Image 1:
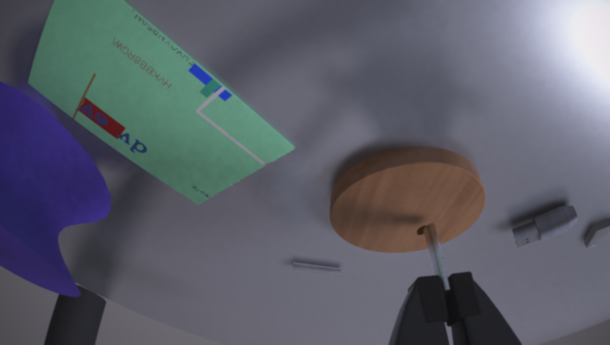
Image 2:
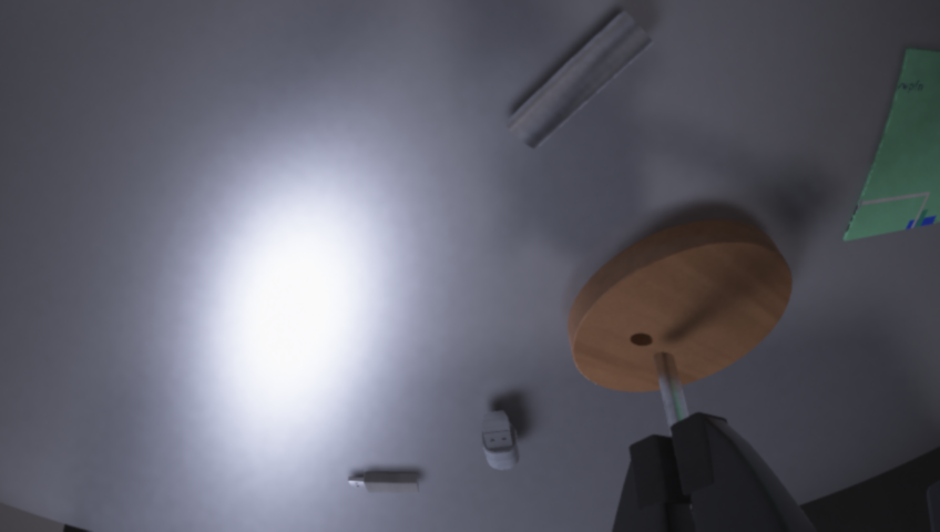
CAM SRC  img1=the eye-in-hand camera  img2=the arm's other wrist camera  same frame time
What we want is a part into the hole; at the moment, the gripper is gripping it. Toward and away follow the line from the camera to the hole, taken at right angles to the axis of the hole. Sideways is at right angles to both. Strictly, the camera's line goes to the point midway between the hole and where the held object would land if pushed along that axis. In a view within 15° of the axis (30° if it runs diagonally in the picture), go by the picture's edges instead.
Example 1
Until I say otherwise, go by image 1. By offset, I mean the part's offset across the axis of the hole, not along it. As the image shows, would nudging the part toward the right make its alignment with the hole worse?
Yes
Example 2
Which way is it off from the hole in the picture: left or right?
Right
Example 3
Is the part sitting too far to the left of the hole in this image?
No
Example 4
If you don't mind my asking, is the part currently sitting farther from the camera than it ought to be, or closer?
closer
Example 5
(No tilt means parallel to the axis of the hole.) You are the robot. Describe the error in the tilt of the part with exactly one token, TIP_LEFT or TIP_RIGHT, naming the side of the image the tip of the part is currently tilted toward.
TIP_LEFT
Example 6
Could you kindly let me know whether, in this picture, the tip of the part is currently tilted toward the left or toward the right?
The tip is tilted toward the left.
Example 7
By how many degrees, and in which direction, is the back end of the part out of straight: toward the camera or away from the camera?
2°, away from the camera
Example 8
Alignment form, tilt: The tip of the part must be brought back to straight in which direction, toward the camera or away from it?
The tip must be brought back 2° away from the camera.
